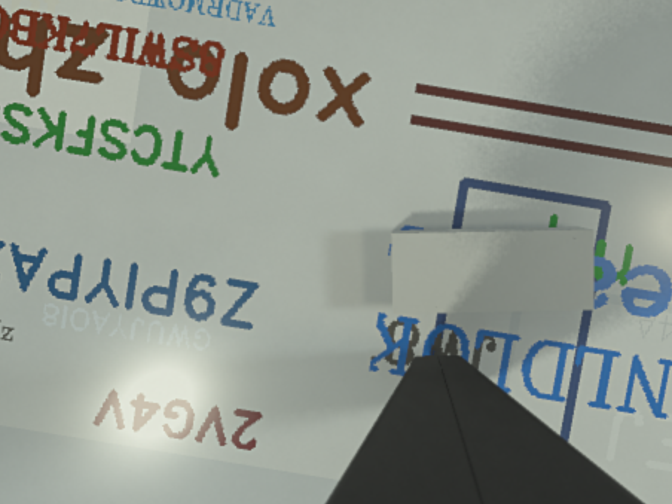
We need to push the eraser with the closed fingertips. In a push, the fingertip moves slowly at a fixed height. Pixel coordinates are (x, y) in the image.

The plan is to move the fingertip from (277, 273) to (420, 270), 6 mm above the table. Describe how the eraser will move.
It slides along with almost no turn.
